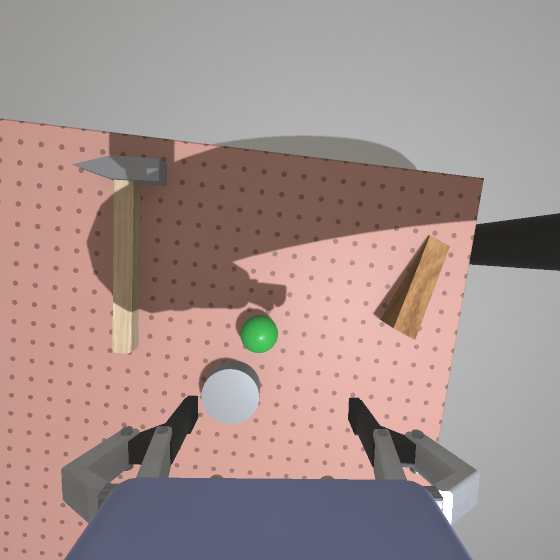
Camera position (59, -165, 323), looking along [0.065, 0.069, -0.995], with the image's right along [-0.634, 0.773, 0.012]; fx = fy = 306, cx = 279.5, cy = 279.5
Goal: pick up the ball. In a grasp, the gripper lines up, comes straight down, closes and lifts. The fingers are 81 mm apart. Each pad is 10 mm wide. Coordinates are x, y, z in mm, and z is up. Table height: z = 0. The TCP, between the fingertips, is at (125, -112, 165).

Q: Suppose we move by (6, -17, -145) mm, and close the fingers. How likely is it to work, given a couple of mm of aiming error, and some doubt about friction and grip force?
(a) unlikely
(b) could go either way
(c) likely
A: c

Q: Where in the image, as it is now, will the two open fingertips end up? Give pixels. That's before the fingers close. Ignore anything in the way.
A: (217, 328) and (297, 329)

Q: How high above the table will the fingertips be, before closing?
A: 20 mm
